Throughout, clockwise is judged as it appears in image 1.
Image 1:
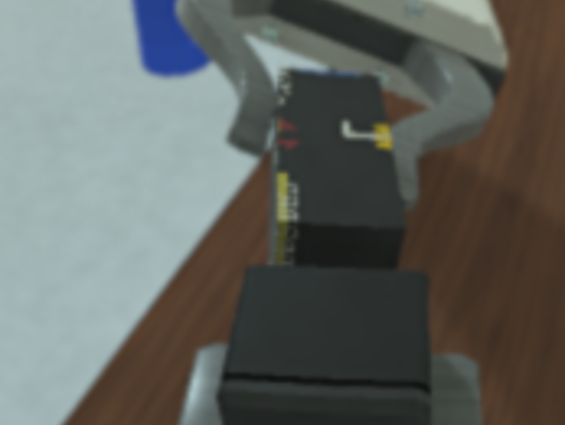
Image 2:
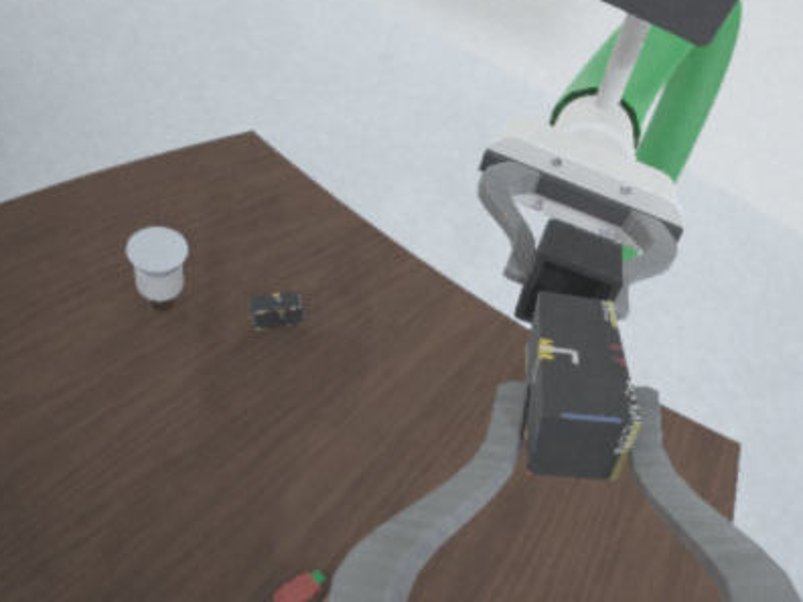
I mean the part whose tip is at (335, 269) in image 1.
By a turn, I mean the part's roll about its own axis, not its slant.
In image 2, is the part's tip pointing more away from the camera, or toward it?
Away

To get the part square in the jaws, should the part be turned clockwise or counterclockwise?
Clockwise

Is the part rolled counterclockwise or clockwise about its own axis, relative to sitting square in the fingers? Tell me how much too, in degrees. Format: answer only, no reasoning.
Counterclockwise, 14.4°

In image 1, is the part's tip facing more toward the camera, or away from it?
Toward
